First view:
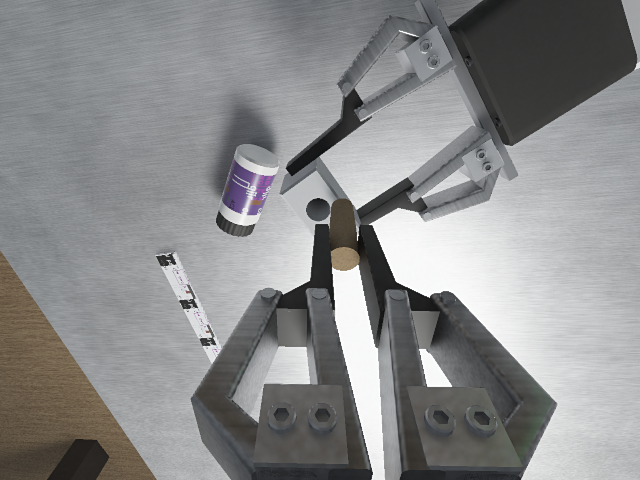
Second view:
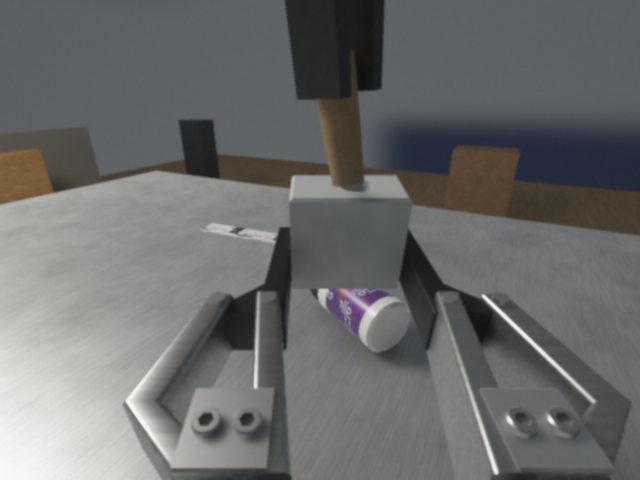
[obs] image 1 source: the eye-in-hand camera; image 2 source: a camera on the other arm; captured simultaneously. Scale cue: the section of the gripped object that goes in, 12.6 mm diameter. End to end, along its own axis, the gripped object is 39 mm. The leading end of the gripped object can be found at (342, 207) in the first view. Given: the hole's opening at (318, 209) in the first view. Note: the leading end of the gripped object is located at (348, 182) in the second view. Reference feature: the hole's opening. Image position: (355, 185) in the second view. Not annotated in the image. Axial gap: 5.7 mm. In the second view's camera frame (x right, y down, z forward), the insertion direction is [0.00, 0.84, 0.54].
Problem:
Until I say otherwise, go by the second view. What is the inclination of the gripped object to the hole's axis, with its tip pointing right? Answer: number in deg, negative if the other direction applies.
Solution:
11

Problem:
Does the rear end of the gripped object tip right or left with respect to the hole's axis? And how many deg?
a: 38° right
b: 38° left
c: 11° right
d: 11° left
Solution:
d

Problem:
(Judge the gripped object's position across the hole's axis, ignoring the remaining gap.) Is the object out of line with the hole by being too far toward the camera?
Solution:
Yes

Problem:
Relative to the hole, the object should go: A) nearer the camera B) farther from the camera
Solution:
B

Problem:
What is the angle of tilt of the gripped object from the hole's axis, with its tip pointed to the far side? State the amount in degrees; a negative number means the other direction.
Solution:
-10

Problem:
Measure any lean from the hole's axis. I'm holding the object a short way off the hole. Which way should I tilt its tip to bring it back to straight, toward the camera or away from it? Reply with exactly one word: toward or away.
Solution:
away
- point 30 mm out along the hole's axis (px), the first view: (319, 232)
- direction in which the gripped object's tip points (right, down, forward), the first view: [0.06, -0.64, 0.77]
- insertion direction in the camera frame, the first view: [0.01, -0.43, 0.90]
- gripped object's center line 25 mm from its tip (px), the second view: (338, 105)
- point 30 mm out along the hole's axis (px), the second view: (362, 101)
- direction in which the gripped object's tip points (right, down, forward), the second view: [0.17, 0.92, 0.36]
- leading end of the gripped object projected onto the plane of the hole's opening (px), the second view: (347, 197)
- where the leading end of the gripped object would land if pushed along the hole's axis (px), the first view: (341, 204)

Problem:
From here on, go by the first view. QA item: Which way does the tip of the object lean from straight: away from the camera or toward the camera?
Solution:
The tip leans 14° toward the camera.

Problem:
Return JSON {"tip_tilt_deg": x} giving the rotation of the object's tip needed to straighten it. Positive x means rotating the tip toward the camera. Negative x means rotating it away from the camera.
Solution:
{"tip_tilt_deg": -14}
